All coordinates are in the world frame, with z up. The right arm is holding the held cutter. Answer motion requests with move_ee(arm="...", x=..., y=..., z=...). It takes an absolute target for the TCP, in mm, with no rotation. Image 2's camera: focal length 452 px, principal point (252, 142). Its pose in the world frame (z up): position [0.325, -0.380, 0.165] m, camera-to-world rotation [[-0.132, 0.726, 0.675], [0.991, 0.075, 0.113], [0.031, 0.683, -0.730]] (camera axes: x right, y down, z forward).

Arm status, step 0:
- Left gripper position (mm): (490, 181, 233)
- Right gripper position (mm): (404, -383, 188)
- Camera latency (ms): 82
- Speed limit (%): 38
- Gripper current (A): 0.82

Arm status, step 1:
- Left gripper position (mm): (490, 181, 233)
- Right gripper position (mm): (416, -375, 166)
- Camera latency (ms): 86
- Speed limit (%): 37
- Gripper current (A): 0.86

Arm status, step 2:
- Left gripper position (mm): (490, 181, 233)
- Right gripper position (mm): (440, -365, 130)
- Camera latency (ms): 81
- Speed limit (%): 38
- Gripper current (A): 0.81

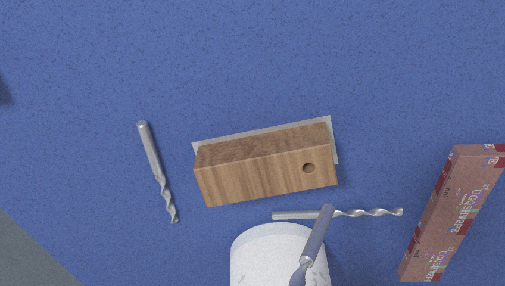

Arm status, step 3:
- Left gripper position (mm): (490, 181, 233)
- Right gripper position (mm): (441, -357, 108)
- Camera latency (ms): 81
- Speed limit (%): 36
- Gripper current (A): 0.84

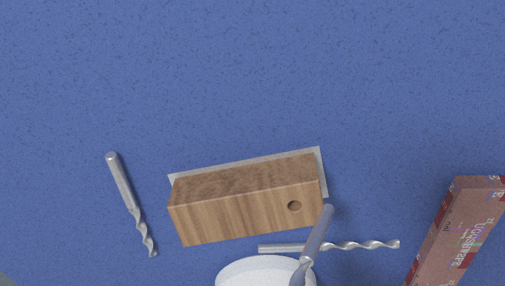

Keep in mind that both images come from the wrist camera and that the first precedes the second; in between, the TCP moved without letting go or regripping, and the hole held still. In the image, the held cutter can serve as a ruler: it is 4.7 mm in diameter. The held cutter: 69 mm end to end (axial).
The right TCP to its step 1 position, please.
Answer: move_ee(arm="right", x=416, y=-375, z=166)
